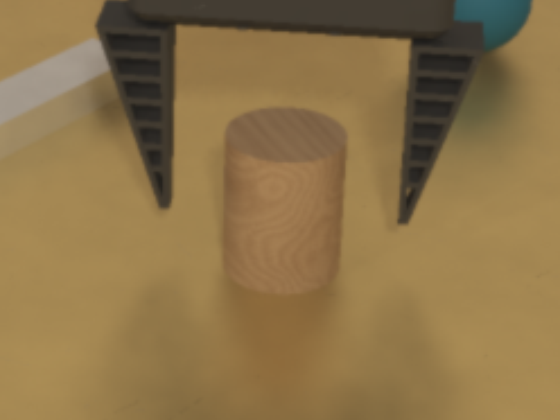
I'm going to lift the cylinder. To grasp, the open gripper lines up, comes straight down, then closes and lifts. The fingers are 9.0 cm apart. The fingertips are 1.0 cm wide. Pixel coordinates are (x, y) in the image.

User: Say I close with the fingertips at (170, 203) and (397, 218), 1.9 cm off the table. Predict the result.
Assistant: It's held firmly, and lifts cleanly.
